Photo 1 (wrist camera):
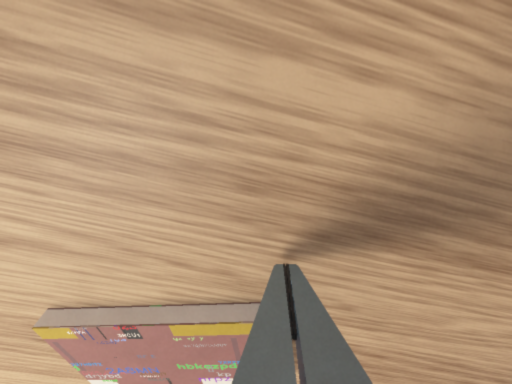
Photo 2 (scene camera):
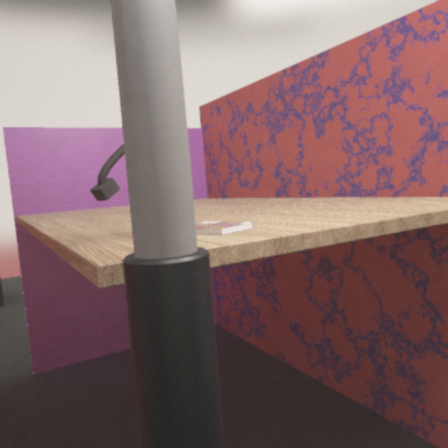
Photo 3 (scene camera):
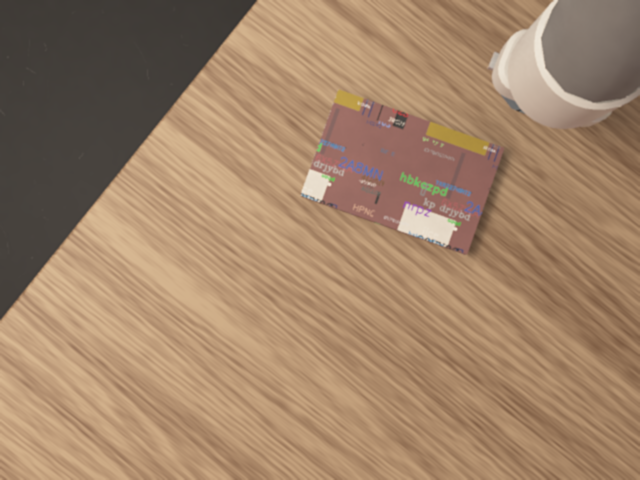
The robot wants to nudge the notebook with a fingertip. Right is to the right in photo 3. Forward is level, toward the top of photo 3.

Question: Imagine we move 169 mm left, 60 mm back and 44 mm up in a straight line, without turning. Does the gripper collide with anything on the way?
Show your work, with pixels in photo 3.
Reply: Path of the gripper's tip: (518, 108) to (303, 179)
Height above the table: 5 mm to 49 mm
Nothing is in the way.
Answer: No.
